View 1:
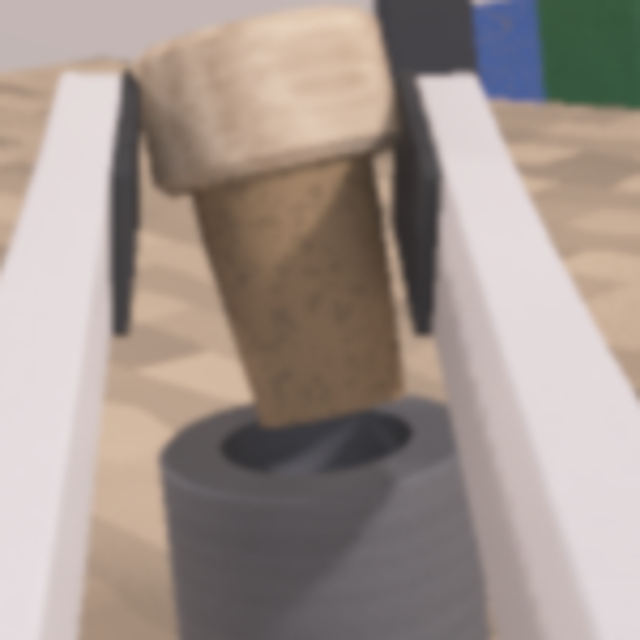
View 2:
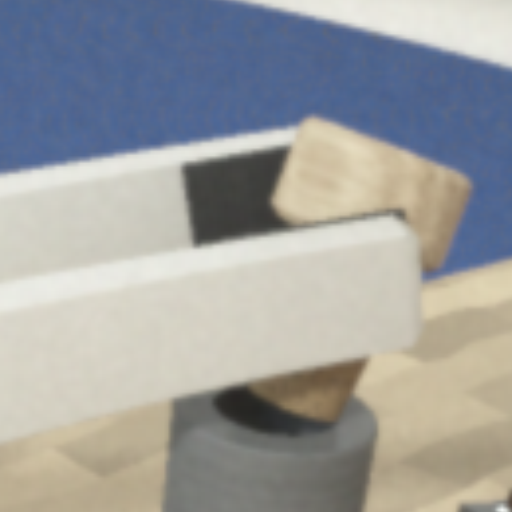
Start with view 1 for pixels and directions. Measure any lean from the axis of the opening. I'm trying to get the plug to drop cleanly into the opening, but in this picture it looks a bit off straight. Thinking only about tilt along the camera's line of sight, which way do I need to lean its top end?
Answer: Toward the camera
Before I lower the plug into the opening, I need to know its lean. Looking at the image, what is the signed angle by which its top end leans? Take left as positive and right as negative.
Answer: 7°
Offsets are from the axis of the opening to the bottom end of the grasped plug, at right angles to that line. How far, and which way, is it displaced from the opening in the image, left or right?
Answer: 1.6 mm right
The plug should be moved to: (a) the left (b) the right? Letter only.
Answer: a
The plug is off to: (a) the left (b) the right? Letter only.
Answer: b
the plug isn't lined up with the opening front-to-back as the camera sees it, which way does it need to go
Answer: forward, toward the camera
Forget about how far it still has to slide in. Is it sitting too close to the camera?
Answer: No
